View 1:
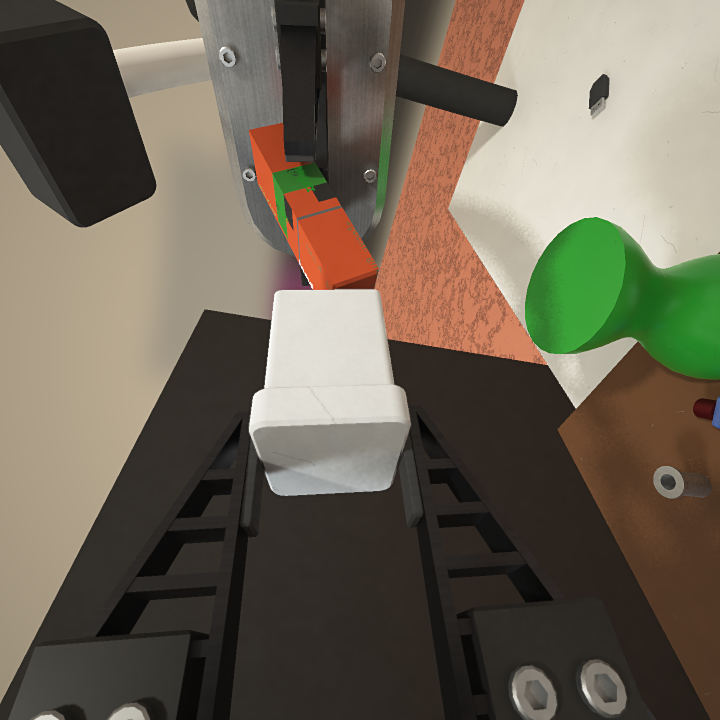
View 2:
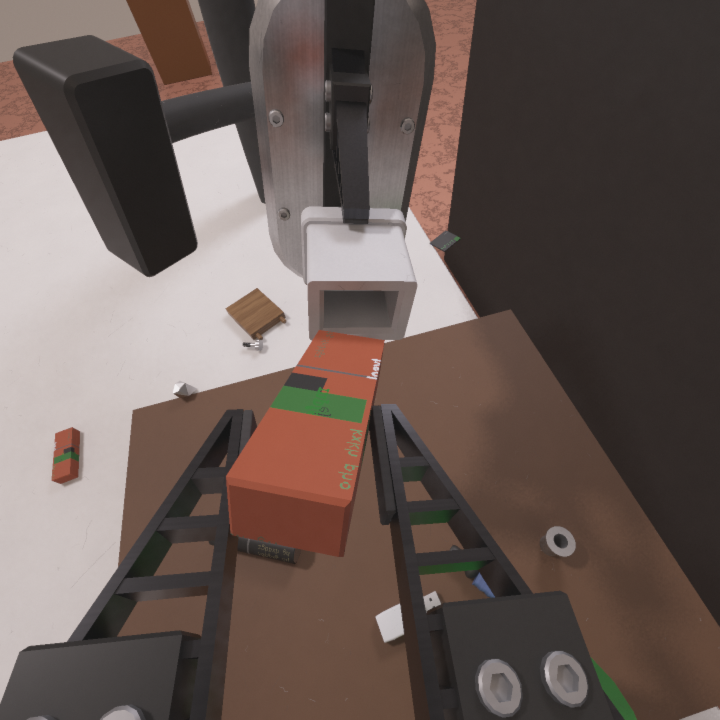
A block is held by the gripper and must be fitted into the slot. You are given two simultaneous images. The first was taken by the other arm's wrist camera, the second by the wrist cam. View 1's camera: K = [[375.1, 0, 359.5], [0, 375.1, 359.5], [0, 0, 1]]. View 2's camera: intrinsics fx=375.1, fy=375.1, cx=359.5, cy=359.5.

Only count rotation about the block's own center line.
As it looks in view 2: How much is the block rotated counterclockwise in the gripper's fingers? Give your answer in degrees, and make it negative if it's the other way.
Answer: -3.9
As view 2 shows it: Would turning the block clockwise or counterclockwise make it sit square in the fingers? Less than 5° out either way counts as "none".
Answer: none
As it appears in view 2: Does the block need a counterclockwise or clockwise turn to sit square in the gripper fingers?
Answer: counterclockwise
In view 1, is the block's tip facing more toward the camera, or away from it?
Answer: toward
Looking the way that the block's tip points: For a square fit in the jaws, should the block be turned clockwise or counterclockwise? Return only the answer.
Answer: counterclockwise
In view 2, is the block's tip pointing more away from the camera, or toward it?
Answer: away
